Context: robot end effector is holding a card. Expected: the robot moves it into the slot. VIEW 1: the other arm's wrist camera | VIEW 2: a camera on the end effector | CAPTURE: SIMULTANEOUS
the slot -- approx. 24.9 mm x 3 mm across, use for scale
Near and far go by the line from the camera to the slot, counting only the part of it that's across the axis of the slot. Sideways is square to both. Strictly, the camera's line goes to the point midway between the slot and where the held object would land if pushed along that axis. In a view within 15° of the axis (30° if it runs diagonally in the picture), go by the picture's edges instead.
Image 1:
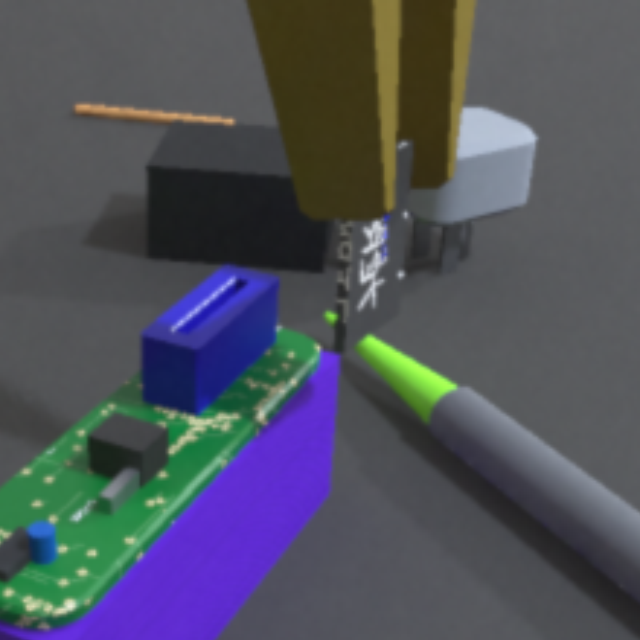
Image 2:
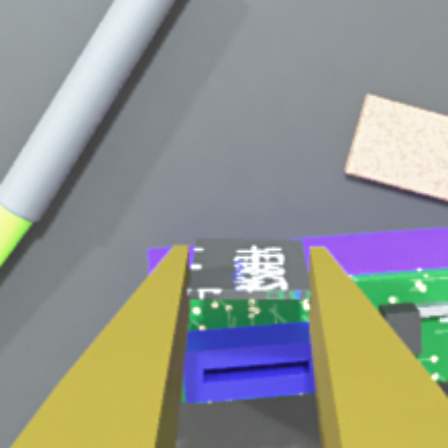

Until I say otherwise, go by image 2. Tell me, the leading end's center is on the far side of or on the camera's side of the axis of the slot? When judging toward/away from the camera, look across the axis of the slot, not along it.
Camera's side
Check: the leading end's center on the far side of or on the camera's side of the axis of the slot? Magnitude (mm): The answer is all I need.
Camera's side, 29.3 mm
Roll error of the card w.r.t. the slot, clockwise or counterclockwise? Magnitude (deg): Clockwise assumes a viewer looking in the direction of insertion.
Clockwise, 3°
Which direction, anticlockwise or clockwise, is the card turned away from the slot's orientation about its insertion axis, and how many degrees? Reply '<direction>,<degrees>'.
clockwise,3
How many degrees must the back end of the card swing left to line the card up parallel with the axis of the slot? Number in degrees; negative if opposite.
-8
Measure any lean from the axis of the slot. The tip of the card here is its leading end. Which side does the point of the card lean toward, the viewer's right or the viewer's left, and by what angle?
The viewer's right, 8°
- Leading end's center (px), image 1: [367, 332]
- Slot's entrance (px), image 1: [212, 304]
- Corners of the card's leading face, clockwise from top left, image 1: [333, 352], [388, 313], [399, 315], [344, 354]
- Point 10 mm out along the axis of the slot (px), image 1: [213, 255]
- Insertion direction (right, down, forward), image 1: [-0.02, 0.85, 0.52]
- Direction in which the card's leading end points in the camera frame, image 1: [-0.03, 0.91, 0.41]
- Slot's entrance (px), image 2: [257, 371]
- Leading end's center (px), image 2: [249, 243]
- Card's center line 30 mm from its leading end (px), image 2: [249, 291]
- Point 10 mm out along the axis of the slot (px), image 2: [263, 389]
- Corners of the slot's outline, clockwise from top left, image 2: [203, 369], [310, 360], [311, 373], [203, 382]
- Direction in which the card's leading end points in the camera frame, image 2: [0.02, -0.12, 0.99]
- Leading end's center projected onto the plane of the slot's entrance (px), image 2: [248, 241]
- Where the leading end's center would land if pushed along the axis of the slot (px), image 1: [366, 340]
